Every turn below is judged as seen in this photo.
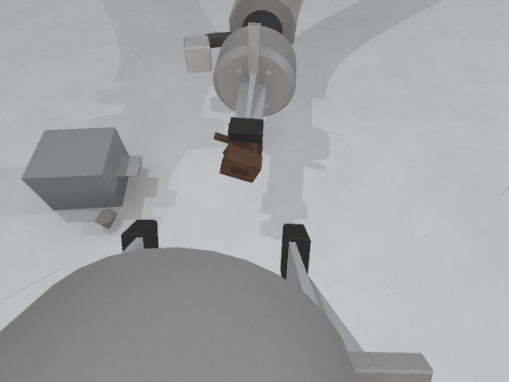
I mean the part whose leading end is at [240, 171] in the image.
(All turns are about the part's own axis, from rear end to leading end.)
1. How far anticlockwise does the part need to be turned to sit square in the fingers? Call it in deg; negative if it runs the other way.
+19.5
